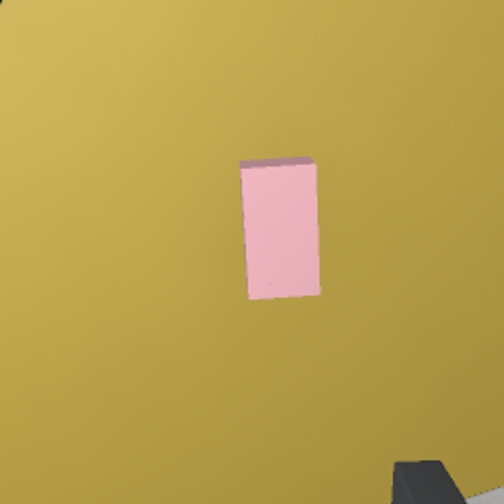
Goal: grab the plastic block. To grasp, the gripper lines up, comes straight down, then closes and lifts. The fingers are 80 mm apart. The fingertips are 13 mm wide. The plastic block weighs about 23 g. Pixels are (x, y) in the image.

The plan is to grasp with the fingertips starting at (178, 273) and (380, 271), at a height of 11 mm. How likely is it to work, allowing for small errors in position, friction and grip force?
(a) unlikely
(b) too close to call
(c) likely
c
